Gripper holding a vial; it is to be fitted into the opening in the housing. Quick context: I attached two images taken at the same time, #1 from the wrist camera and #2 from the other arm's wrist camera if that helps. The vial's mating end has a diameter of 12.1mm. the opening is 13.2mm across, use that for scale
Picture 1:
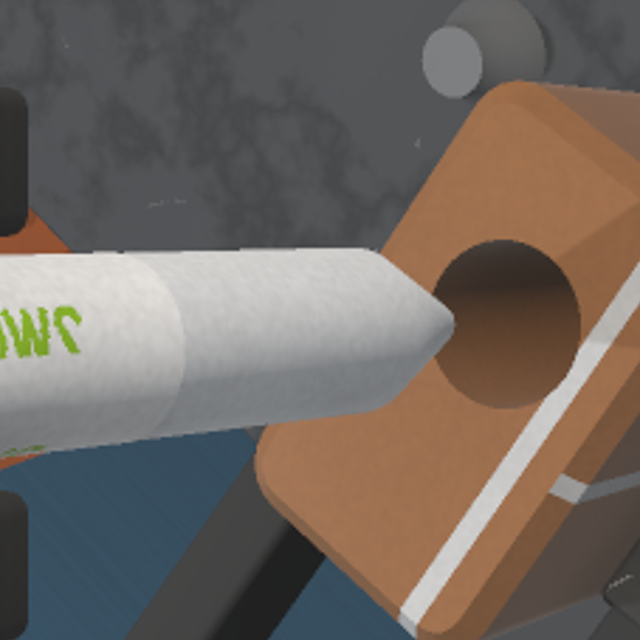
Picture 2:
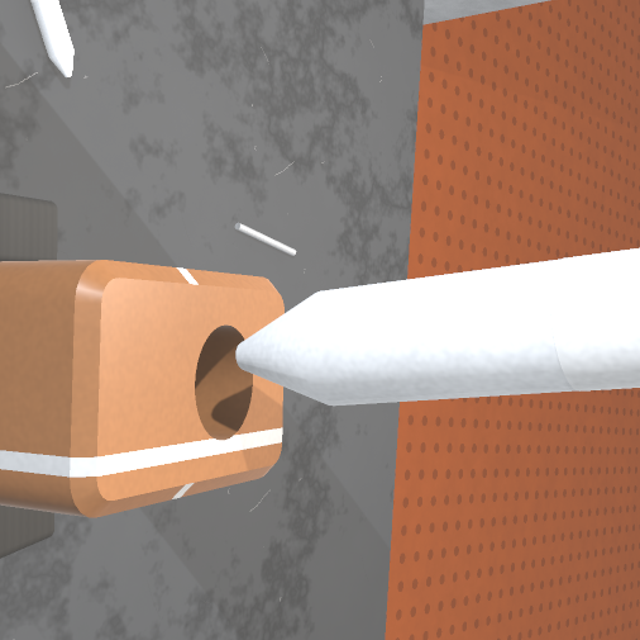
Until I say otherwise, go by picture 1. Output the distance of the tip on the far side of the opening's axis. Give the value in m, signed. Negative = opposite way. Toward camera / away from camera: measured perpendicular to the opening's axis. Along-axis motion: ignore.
0.0038
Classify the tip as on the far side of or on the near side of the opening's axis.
Far side
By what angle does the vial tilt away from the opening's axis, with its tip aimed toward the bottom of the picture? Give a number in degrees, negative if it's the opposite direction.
1
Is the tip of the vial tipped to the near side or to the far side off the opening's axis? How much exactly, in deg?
8 deg to the near side
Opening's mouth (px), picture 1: [503, 324]
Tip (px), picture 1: [438, 324]
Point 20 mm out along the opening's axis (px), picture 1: [380, 338]
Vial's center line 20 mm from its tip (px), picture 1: [275, 336]
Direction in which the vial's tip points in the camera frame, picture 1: [0.58, 0.01, 0.82]
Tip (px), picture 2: [243, 356]
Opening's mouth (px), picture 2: [225, 382]
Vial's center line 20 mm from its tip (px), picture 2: [407, 340]
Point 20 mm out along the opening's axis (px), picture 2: [389, 391]
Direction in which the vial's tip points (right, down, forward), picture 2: [-0.82, 0.12, 0.56]
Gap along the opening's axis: 0.0036 m
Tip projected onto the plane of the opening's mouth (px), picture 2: [216, 355]
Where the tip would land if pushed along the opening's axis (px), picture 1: [459, 321]
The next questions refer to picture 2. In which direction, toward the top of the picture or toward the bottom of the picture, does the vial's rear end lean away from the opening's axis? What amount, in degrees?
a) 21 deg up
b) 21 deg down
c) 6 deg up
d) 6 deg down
c
